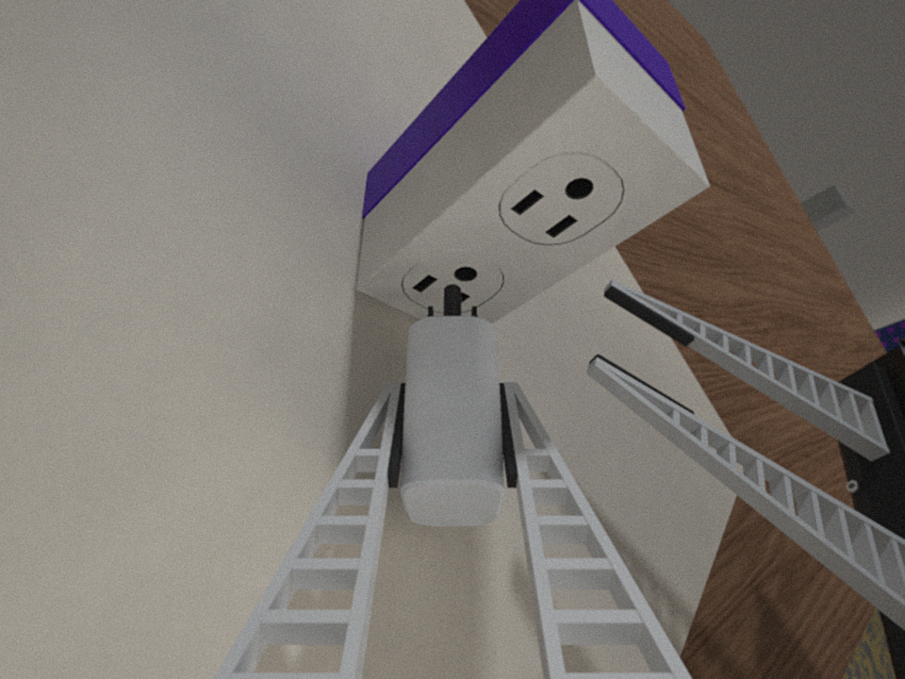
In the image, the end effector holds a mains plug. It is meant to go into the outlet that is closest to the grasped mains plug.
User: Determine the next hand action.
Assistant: Turn the mains plug 40 degrees clockwise, as seen from its rear end. Then push it straight in.

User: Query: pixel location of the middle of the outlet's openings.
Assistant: (452, 284)

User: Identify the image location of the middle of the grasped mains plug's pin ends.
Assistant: (452, 301)

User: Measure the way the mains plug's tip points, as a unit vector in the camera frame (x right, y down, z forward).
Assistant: [0.00, -0.84, 0.54]

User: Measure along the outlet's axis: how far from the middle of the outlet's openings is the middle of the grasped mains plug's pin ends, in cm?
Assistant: 0.6 cm

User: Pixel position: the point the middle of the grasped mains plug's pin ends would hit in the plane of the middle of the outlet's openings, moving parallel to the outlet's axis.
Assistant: (452, 283)

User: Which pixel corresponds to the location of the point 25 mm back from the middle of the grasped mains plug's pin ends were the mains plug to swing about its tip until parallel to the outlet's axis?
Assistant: (452, 377)

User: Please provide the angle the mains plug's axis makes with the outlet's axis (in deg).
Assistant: 0 degrees
